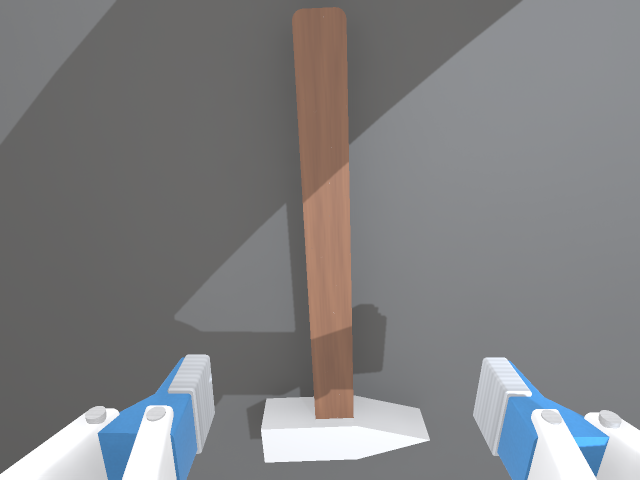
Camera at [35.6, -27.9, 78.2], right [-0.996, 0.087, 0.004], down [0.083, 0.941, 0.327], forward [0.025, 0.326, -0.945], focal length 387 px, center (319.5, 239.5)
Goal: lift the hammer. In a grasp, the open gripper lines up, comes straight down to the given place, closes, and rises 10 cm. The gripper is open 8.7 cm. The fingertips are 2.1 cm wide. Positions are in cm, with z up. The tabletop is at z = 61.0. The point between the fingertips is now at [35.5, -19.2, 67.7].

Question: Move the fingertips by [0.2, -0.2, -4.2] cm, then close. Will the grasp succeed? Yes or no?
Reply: No

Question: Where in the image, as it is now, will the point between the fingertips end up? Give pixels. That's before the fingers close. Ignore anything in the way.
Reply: [334, 316]

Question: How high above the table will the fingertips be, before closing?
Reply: 2.5 cm

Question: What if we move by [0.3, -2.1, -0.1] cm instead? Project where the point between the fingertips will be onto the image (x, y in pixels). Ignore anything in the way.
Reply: [332, 331]

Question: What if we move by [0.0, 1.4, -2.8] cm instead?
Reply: [343, 368]

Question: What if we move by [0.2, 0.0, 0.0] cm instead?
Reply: [338, 386]

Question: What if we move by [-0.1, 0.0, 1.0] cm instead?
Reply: [351, 408]

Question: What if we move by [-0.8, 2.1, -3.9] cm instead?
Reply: [360, 361]

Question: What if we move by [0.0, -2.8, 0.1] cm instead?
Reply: [339, 313]
